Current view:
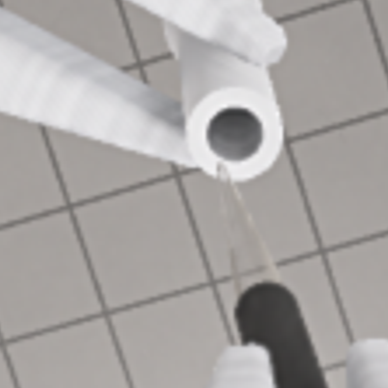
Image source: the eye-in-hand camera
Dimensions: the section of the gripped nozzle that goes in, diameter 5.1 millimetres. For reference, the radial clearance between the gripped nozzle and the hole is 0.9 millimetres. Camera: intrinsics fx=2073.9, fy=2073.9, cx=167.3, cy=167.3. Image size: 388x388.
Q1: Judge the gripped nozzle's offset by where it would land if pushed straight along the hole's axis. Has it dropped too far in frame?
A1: No
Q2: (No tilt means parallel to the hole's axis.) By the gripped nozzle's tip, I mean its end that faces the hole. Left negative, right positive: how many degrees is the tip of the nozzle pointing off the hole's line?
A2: -3.1°
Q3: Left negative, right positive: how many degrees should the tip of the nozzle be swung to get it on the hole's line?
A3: 3.1°
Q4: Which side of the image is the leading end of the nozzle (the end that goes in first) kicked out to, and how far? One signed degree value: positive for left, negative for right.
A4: 3.1°
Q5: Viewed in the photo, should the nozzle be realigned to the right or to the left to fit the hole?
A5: Right
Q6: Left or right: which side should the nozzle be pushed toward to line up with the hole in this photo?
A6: right
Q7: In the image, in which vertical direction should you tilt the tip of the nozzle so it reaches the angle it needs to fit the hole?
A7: Down
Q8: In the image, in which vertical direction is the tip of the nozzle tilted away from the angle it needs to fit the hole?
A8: Up
